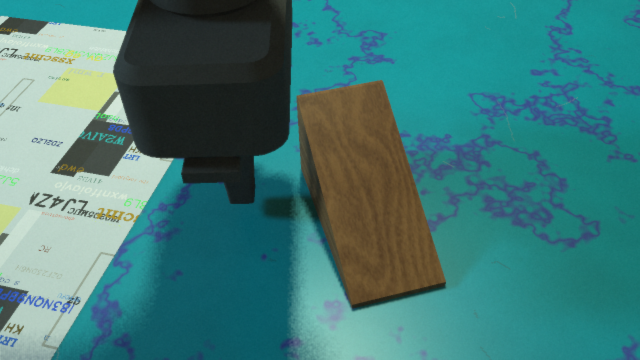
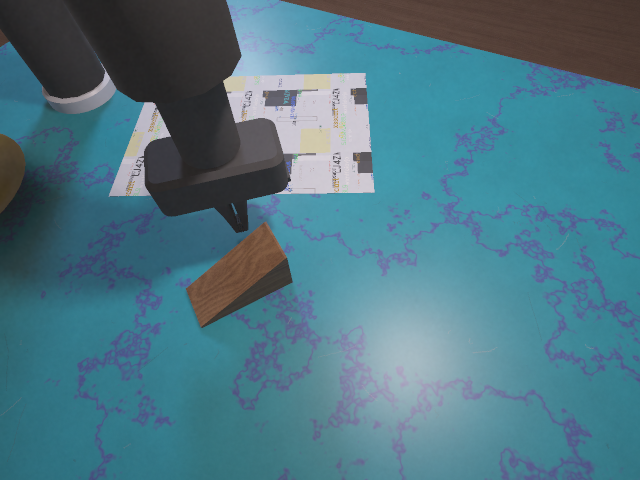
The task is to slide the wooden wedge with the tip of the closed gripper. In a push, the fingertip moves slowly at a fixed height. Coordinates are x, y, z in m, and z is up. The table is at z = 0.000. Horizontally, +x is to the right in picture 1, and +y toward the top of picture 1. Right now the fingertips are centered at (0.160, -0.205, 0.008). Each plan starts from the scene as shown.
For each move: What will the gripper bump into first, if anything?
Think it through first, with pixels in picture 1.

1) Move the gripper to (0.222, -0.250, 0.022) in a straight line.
Path of the gripper's tip: (242, 195) to (375, 247)
Height above the table: 0.008 m to 0.022 m
After 0.043 m, a finger hits the wooden wedge at (323, 196).
Answer: The wooden wedge

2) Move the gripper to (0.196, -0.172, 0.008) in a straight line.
Path of the gripper's tip: (242, 195) to (316, 150)
Height above the table: 0.008 m to 0.008 m
After 0.025 m, a finger hits the wooden wedge at (297, 96).
Answer: The wooden wedge
